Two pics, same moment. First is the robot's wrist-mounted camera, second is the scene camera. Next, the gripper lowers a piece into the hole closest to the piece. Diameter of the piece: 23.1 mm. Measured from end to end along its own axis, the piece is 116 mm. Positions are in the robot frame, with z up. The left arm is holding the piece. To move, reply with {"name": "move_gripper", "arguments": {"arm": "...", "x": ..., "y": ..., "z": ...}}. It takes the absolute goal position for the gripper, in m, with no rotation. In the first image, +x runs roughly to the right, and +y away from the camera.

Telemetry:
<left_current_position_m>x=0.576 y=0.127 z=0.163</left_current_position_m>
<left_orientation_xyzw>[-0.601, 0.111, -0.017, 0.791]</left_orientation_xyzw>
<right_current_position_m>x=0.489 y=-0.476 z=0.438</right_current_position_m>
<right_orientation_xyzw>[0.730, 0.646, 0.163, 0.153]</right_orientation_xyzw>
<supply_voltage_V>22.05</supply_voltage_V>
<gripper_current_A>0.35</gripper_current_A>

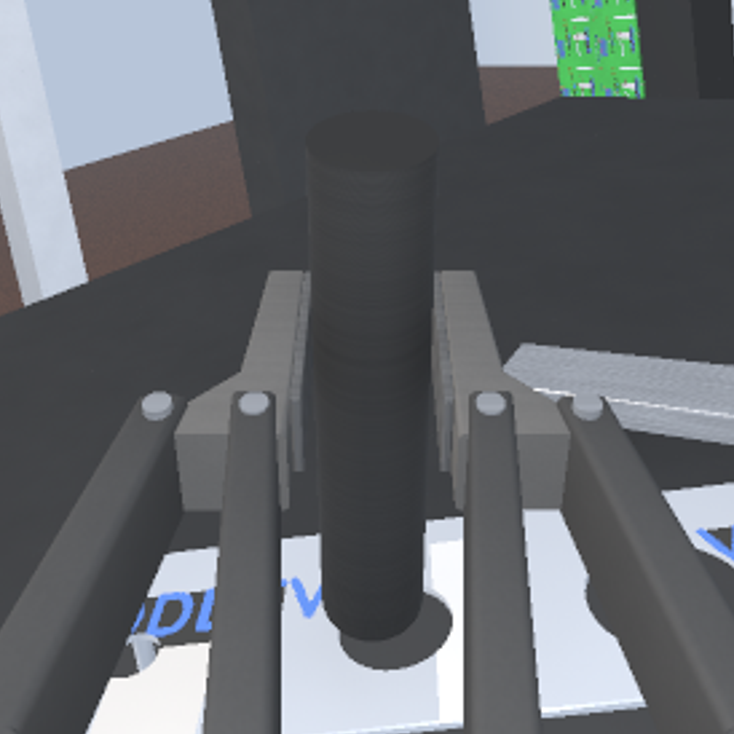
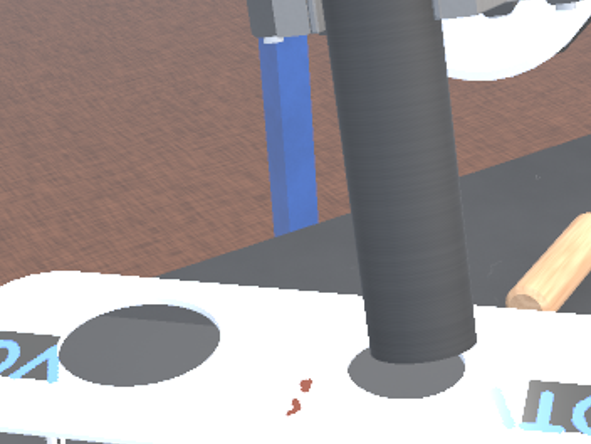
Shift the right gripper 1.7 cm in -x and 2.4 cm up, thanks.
{"name": "move_gripper", "arguments": {"arm": "right", "x": 0.472, "y": -0.476, "z": 0.462}}
